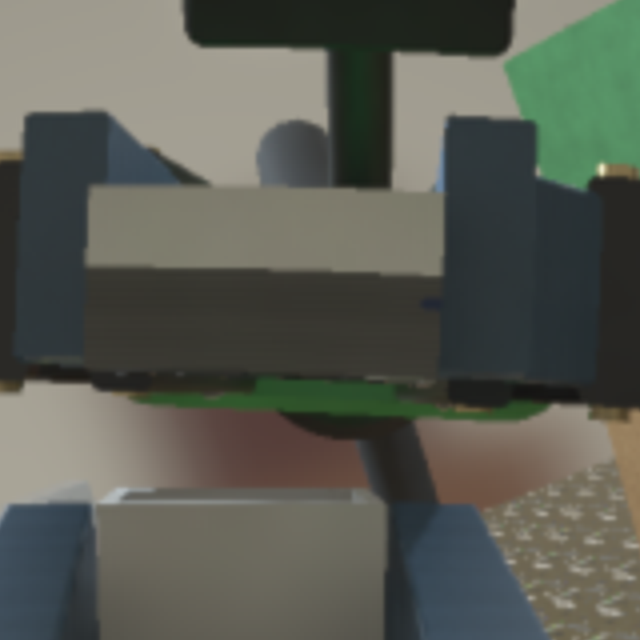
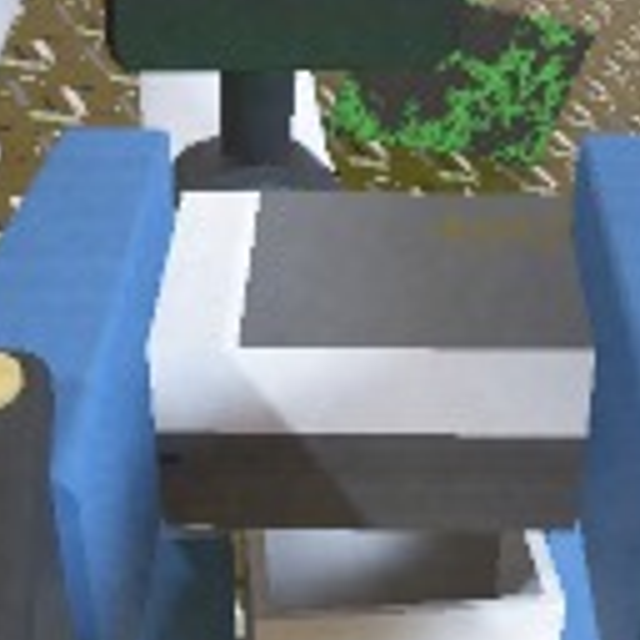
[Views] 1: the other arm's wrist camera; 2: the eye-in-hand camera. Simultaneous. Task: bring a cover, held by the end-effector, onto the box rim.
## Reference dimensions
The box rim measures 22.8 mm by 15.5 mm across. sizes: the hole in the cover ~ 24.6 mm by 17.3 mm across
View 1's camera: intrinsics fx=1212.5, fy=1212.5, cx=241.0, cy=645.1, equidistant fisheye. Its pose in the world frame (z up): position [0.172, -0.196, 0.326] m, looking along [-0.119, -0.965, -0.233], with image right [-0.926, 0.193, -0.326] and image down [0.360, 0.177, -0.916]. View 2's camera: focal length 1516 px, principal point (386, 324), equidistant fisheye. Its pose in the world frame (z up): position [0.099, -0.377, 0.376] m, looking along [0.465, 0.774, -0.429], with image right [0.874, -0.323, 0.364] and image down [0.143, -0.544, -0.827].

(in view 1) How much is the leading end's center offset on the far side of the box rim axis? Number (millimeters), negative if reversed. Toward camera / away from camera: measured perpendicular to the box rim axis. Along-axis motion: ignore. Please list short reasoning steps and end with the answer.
View 1: leading end at (271, 377), box rim at (241, 495)
View 2: leading end at (370, 441), box rim at (397, 542)
Let g be the gap along the axis, d the offset away from view 1's camera, and s the offset to the right in view 1
s ≈ 2.5 mm
In view 1 it looks 10.0 mm out along the axis: 1.0 g + 0.08 d = 10.0
In view 2 it looks 7.1 mm out along the axis: 0.76 g - 0.64 d - 0.11 s = 7.1
Solving: g = 10.0 mm, d = 0.3 mm
Answer: 0.3
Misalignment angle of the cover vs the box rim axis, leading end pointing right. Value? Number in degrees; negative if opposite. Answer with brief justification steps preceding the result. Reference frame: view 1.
Leading end at (271, 377)
10 mm back along its center line: (275, 260)
If it were straight, that would be at (271, 260)
The difference has a component of 4.3 px right
At about 11.87 px/mm, that's 4.3 / 11.87 = 0.4 mm
Its rear end leans asin(0.4 / 10) = 2° that way, so its leading end points left
Answer: -2
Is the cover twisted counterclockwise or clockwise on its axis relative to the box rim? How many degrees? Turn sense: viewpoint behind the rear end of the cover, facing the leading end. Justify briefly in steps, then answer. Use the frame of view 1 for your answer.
Across its leading end, its midline runs from (113, 372) to (434, 385)
Matched to the box rim, that would run from (109, 372) to (432, 385)
So it's rolled about 8° clockwise
Answer: 8° clockwise
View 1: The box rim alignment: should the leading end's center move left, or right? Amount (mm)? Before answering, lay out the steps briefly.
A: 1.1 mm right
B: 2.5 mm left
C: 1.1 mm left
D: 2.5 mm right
Leading end at (271, 377), box rim at (241, 495)
Gap along the axis ≈ 10.0 mm
Pushed straight on, it lands at (271, 494)
Its miss has a component of 29.9 px right
Scale that way ≈ 11.76 px/mm
Offset = 29.9 / 11.76 = 2.5 mm
Answer: B
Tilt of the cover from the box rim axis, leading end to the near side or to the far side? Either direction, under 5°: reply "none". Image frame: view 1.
none
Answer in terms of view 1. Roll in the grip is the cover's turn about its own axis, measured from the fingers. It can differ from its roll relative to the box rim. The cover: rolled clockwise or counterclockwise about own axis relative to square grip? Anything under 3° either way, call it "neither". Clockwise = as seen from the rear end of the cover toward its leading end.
neither
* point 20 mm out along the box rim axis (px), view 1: (241, 260)
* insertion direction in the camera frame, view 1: [0.00, 0.98, 0.21]
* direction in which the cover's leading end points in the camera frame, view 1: [-0.04, 0.98, 0.21]
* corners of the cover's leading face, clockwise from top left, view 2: (194, 360), (548, 363), (575, 534), (164, 530)
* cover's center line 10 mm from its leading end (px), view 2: (371, 323)
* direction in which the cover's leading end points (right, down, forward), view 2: [-0.01, 0.84, 0.54]
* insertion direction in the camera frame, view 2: [-0.05, 0.84, 0.54]
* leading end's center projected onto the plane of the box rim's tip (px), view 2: (365, 547)
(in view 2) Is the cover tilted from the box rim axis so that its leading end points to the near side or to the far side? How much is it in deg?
0°
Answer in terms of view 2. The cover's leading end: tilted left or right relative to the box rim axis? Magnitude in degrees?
2° right
